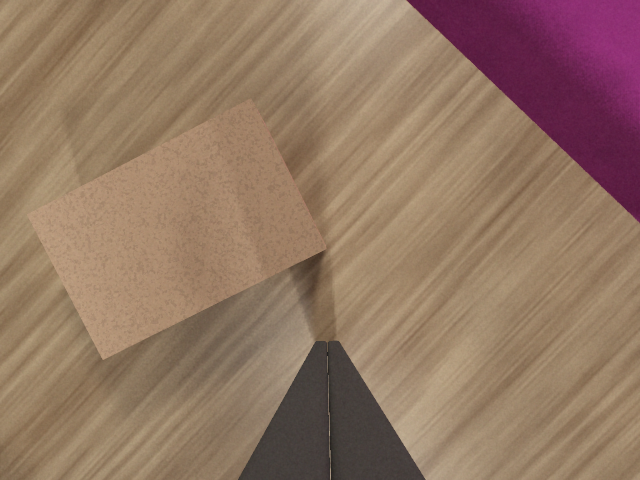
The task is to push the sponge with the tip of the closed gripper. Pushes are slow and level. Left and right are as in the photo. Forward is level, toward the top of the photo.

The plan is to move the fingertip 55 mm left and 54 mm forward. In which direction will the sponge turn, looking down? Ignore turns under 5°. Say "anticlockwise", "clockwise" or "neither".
neither
